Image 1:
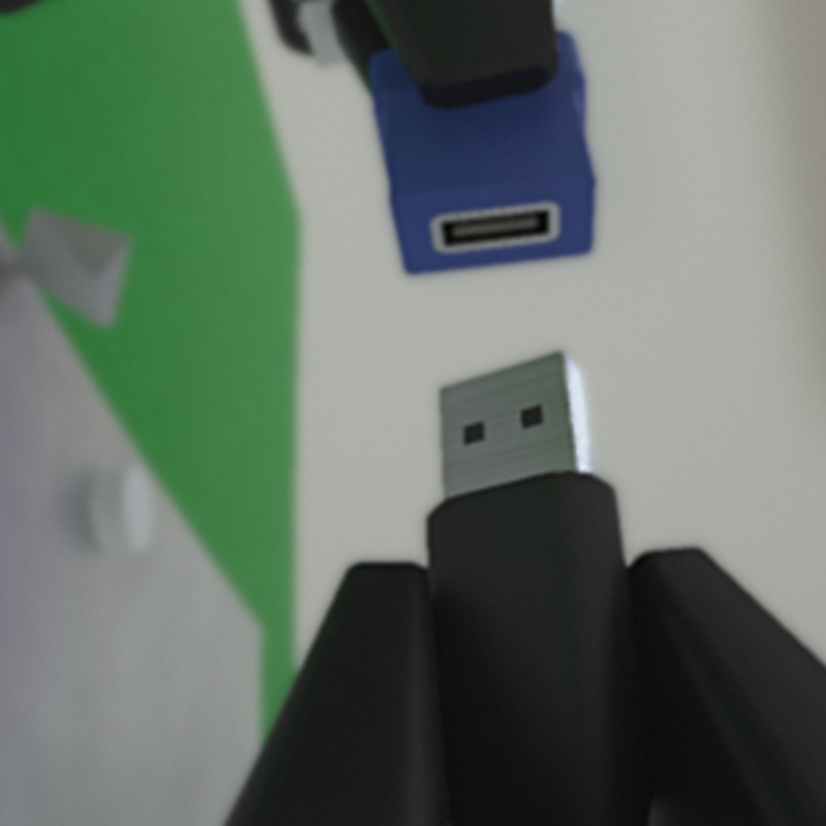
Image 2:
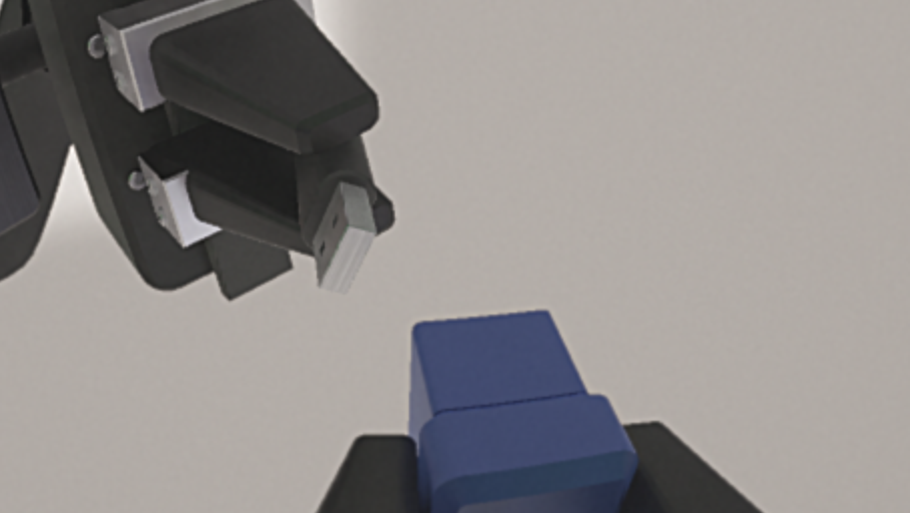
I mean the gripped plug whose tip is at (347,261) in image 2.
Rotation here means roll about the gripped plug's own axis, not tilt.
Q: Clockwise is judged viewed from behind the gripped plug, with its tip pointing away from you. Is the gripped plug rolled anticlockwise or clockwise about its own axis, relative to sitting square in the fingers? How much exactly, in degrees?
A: anticlockwise, 30°
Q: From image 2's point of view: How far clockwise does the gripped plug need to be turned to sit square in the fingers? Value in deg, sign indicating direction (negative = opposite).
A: -30
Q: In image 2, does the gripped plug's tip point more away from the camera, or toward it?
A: toward
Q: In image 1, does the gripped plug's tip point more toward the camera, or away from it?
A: away
